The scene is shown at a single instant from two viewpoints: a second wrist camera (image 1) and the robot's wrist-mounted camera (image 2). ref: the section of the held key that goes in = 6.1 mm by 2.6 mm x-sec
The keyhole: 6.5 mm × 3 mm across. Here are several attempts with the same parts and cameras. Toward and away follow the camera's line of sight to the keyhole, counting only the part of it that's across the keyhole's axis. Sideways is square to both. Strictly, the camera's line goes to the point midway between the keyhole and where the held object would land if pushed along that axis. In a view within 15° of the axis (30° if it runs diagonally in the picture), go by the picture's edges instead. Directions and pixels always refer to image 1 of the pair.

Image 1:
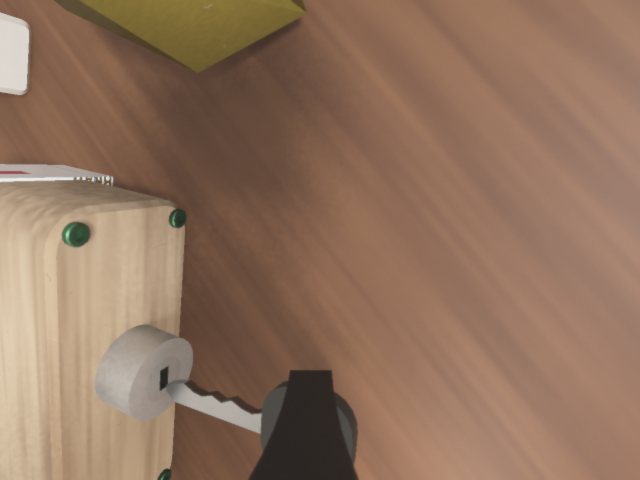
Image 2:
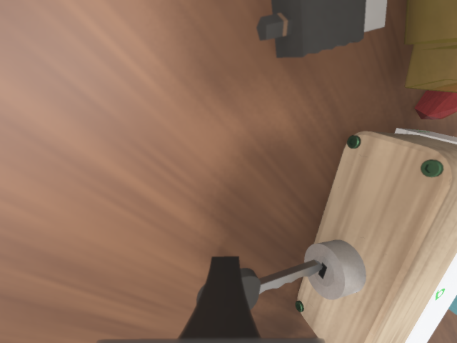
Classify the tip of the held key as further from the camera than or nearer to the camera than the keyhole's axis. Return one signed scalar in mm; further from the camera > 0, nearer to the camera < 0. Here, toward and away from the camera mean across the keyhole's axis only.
2.4

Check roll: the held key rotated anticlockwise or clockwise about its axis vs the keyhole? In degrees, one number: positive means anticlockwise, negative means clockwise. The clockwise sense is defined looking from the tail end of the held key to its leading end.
-4.5

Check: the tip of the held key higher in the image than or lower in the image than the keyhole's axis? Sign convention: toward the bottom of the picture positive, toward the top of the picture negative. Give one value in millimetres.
0.9

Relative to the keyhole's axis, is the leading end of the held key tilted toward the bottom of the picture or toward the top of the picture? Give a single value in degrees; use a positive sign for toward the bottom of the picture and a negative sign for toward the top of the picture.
4.4

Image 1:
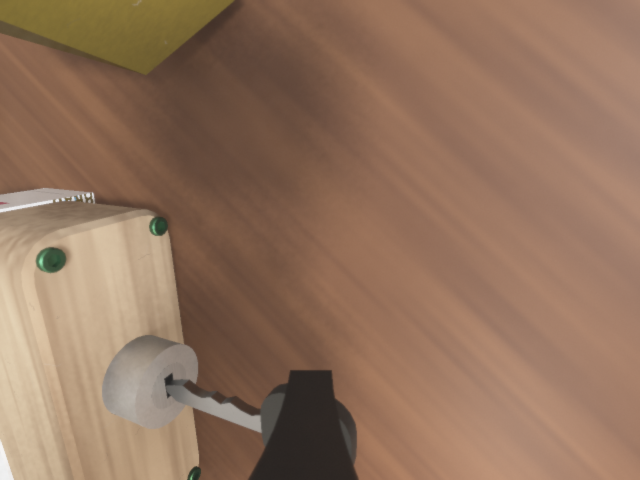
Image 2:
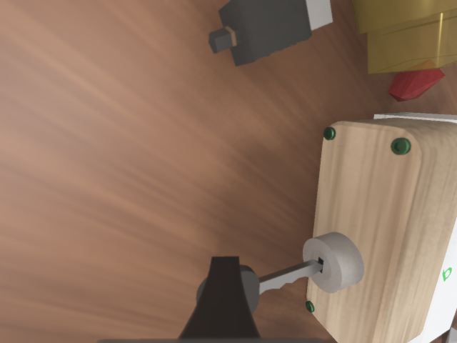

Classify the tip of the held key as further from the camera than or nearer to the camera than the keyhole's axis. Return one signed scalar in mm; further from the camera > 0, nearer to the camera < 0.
0.0

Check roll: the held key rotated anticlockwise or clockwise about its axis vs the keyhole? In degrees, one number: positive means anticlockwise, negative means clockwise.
0.0

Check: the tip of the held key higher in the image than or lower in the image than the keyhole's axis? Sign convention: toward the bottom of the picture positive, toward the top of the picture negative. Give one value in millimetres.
0.0

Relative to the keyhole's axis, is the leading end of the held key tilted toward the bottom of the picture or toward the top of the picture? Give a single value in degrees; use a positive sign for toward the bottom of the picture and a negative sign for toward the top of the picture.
0.0

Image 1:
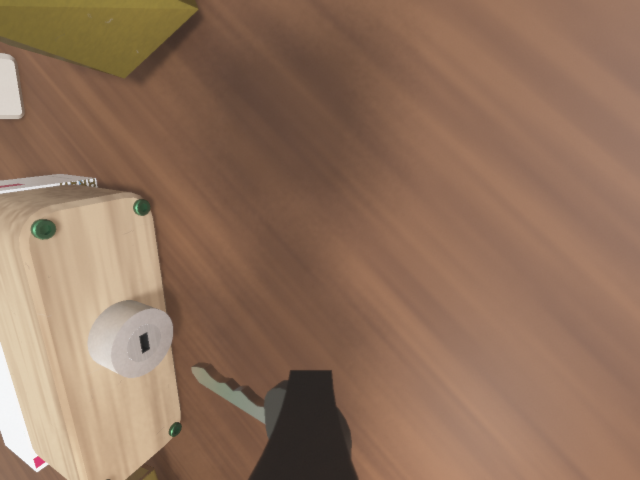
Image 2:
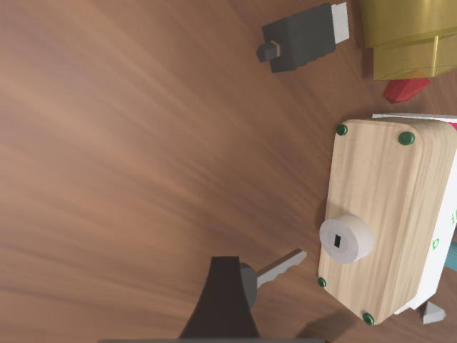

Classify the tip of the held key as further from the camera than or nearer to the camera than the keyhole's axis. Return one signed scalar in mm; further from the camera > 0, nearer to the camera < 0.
1.0

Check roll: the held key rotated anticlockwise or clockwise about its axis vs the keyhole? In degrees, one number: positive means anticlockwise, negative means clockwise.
-0.2

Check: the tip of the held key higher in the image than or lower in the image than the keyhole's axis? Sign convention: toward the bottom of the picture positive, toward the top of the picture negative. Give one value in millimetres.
0.6

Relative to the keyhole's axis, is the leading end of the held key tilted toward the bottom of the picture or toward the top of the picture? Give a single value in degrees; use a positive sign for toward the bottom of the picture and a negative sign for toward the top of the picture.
-4.8

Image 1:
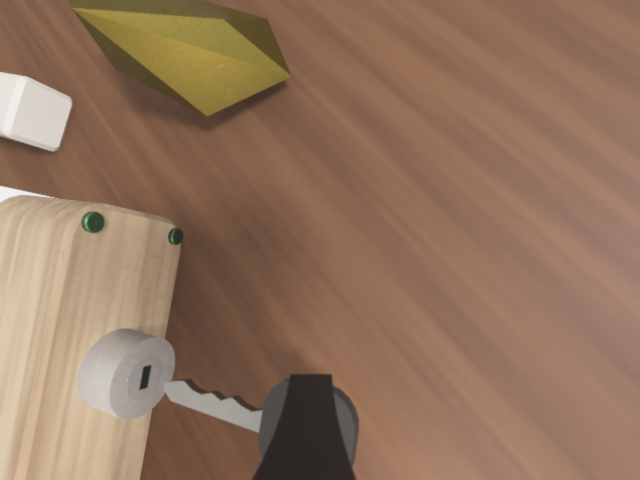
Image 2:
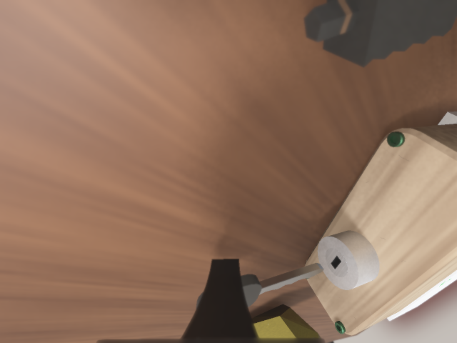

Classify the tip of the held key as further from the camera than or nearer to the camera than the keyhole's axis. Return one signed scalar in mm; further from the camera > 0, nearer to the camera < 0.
0.0

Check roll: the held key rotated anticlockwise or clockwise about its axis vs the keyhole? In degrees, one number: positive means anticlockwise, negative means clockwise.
0.0

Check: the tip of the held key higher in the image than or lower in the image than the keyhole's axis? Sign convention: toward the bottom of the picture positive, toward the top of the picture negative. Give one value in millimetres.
0.0

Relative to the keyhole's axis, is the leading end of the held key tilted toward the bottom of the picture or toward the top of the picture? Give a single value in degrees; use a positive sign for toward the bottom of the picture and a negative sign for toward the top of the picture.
0.2

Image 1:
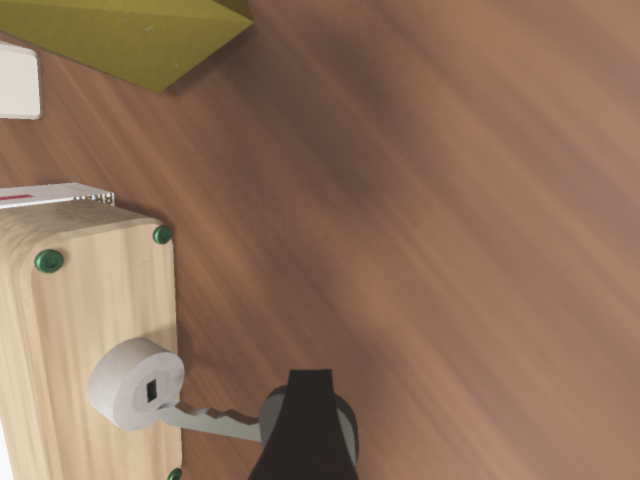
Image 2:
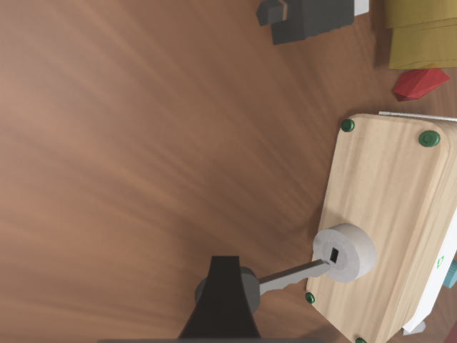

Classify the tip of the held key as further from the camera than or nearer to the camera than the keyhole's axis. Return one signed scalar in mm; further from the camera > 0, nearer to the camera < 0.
-1.5

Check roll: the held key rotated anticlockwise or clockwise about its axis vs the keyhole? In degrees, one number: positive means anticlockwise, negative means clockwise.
-0.3

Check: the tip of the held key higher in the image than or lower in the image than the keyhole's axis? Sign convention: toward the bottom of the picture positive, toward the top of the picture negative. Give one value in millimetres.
2.6

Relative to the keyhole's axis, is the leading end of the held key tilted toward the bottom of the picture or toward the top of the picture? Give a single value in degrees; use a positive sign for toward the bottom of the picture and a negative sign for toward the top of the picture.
17.3

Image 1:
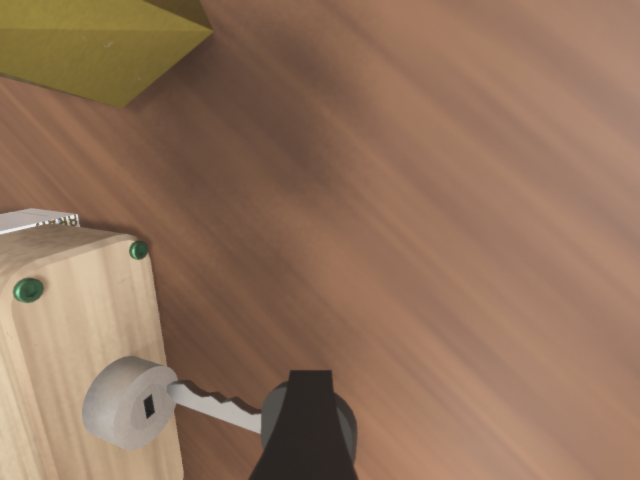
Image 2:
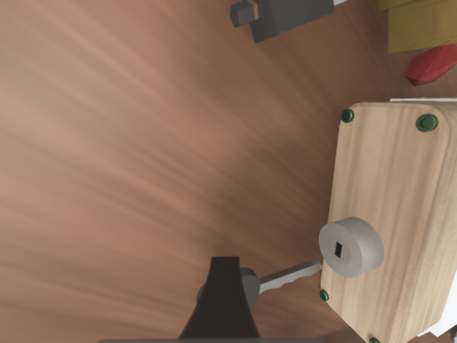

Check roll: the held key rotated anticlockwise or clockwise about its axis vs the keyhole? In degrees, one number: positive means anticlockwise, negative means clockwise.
-9.5

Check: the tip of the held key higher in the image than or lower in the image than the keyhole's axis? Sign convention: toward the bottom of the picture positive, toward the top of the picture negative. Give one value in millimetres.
-6.3

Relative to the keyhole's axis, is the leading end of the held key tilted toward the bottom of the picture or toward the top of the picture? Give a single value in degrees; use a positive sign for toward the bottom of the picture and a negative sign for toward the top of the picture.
0.1
